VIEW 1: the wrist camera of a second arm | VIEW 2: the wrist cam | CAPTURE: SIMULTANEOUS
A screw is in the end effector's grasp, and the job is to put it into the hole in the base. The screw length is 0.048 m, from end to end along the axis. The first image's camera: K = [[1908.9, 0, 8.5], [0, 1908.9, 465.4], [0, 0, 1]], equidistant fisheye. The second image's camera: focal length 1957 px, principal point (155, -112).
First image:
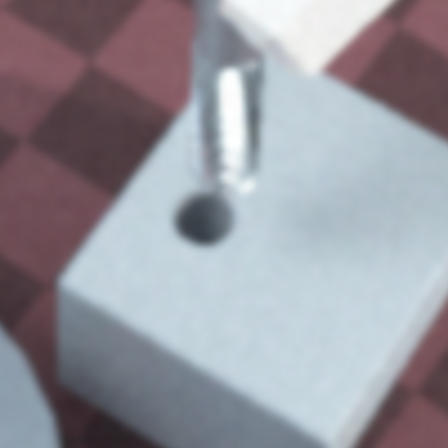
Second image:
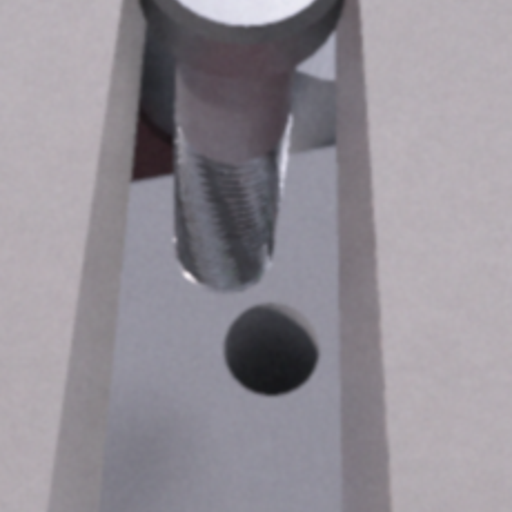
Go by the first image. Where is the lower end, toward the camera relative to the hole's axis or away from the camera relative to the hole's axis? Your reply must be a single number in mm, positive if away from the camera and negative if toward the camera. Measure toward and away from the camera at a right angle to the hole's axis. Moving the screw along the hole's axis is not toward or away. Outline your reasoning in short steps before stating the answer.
The first image: lower end at (223, 169), hole at (203, 217)
The second image: lower end at (223, 247), hole at (271, 349)
Let g be the gap along the axis, d the offset away from the first image's camera, and s the offset to the right in the first image
s ≈ 1.6 mm
In the first image it looks 6.0 mm out along the axis: 0.47 g + 0.88 d - 0.01 s = 6.0
In the second image it looks 8.0 mm out along the axis: 0.32 g - 0.82 d - 0.47 s = 8.0
Solving: g = 18.9 mm, d = -3.3 mm
Final answer: -3.3
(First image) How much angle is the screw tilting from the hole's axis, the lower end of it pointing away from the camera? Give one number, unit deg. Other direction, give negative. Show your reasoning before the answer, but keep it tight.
If it were straight, the screw would be seen about 30° from end-on
It's seen about 33° from end-on
Its top leans 33 - 30 = 3° away from the camera, so its lower end points toward the camera
Final answer: -3
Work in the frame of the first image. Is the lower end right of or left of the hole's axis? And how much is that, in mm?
1.6 mm right
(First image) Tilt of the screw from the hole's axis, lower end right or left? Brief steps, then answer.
Lower end at (223, 169)
20 mm back along its center line: (228, 71)
If it were straight, that would be at (237, 80)
The difference has a component of 10.4 px left
At about 9.19 px/mm, that's 10.4 / 9.19 = 1.1 mm
Its top leans asin(1.1 / 20) = 3° that way, so its lower end points right
Final answer: right
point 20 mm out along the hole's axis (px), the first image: (214, 139)
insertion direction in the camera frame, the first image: [0.02, 0.35, 0.94]
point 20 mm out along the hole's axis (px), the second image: (263, 264)
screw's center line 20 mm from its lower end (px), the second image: (230, 143)
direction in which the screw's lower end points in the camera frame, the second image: [0.01, 0.52, 0.86]
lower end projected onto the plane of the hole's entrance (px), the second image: (234, 328)
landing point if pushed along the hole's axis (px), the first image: (212, 242)
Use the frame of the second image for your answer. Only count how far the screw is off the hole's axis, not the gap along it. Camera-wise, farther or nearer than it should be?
Farther
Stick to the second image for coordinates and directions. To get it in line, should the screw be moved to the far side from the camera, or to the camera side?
To the camera side, 2.2 mm.
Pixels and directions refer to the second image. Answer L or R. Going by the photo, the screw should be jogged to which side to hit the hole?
R
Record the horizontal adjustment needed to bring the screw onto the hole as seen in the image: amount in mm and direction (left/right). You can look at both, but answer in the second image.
3.0 mm right
